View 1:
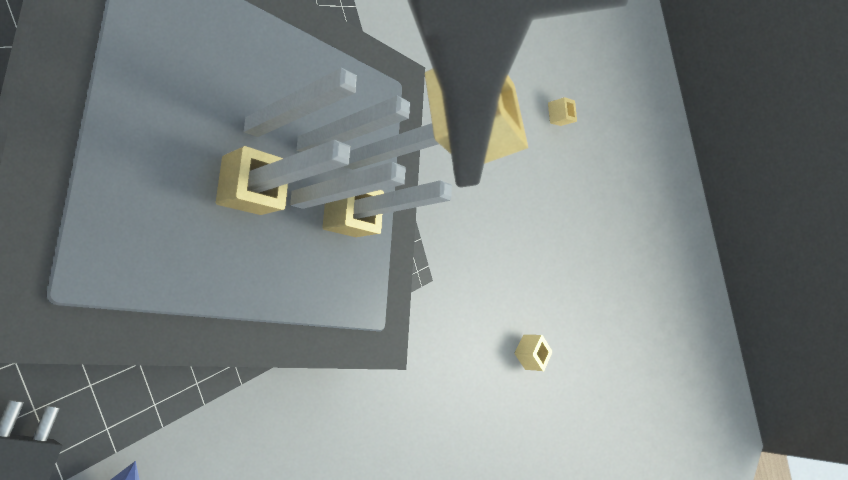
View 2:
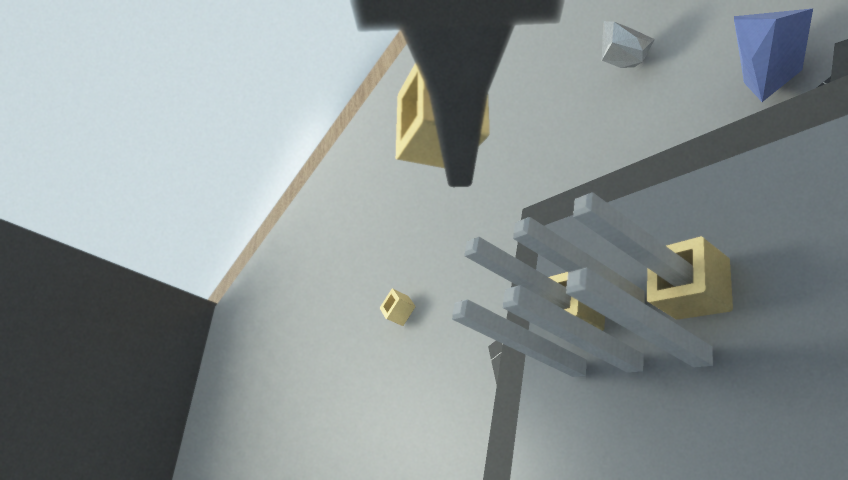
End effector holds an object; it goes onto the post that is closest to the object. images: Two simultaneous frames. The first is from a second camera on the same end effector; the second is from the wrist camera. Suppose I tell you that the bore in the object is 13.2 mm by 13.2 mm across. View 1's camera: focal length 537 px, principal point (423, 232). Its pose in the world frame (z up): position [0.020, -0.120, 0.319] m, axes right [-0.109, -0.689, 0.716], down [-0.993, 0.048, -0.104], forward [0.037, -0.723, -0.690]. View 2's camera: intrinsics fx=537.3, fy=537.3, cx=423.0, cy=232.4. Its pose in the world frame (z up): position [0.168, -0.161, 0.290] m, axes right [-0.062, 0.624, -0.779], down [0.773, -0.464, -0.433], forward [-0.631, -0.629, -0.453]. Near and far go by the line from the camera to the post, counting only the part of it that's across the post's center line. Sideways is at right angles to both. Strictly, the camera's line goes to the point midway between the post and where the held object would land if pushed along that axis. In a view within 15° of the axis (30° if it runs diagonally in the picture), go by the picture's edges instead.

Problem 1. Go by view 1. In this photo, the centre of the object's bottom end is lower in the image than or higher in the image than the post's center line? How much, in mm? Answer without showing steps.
lower, 1.5 mm
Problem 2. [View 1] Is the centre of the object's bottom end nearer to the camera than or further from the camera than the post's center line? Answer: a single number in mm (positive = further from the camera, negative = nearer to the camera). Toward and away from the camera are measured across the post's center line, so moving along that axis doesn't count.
-0.8
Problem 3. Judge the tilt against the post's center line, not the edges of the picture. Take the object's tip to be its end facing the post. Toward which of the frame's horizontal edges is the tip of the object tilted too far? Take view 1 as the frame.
Toward the bottom edge
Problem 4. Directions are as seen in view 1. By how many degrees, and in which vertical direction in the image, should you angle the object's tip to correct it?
3° up
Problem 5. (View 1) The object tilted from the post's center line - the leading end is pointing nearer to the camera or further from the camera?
nearer
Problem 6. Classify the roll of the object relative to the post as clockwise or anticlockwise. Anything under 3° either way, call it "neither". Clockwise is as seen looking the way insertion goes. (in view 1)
neither
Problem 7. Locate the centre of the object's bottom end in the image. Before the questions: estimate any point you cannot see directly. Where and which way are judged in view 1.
(446, 122)
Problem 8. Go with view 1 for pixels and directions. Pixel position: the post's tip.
(343, 151)
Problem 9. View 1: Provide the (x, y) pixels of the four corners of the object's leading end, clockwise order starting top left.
(423, 70), (457, 107), (468, 170), (434, 140)
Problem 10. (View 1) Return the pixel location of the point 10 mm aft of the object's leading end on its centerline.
(481, 108)
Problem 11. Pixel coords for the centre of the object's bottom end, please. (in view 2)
(471, 120)
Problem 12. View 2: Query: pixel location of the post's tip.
(580, 202)
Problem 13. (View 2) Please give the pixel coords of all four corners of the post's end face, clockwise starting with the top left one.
(575, 199), (586, 194), (585, 206), (574, 210)
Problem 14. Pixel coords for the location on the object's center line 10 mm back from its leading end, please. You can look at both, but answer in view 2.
(436, 112)
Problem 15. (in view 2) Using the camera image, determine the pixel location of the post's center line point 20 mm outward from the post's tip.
(535, 170)
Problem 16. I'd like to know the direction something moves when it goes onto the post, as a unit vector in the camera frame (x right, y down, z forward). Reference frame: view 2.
[0.78, 0.43, 0.45]
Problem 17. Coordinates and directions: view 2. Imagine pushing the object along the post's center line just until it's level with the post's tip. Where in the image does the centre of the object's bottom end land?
(580, 198)
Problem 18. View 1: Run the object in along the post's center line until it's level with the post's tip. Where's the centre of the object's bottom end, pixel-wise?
(343, 156)
